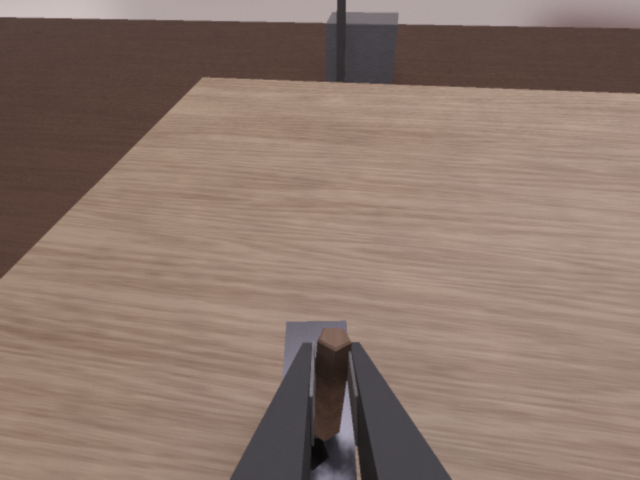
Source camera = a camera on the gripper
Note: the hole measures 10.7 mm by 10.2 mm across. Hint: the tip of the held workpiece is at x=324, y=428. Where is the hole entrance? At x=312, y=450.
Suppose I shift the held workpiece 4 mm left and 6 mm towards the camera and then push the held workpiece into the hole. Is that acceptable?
No. Tilt the held workpiece's tail end 5.5 degrees left and 11.1 degrees towards the camera, pivoting on its lower end. Then make that move, and push it straight in.
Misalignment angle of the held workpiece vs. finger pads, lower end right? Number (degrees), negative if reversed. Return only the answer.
-5.0
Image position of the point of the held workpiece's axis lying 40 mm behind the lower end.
x=334, y=340
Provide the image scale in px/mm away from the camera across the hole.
3.0
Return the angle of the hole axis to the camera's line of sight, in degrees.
23.1 degrees
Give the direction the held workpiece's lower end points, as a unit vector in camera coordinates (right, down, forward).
[-0.06, 0.87, 0.49]
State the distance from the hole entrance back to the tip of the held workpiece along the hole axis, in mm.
4 mm
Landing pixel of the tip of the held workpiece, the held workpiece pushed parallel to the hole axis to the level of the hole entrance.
x=324, y=433
